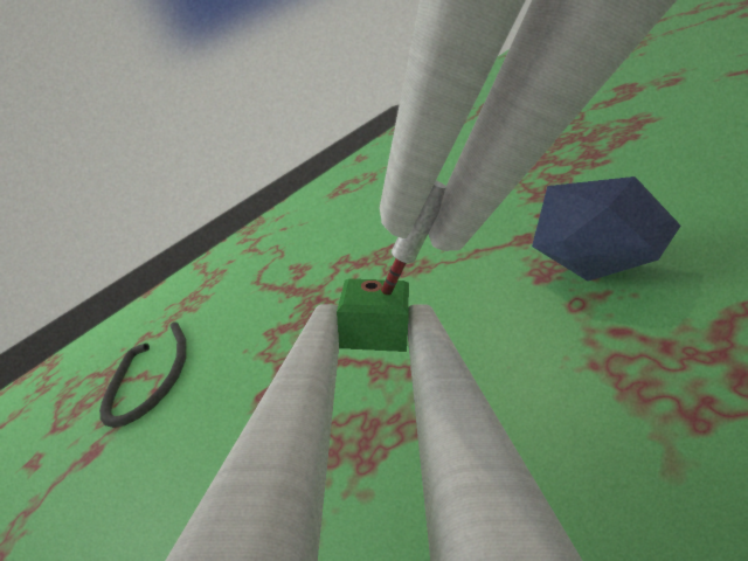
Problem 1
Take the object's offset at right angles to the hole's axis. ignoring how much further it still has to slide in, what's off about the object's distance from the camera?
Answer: it's too close
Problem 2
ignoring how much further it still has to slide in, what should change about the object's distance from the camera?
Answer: make it farther
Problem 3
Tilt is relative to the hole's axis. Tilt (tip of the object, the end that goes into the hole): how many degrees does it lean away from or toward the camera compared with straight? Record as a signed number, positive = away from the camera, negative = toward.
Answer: 2°
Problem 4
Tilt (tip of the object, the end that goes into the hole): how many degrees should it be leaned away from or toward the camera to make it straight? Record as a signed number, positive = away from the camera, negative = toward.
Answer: -2°
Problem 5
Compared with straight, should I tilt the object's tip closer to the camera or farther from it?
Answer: Closer to the camera.
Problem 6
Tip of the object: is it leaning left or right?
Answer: Left.
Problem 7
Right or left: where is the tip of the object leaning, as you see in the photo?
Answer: left
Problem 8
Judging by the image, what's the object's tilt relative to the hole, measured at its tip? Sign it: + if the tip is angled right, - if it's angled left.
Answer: -20°
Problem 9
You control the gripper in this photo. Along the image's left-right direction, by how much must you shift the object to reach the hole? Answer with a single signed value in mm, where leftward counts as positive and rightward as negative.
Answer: +4 mm
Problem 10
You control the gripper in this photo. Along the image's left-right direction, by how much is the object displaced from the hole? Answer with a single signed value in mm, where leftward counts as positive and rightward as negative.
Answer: -4 mm
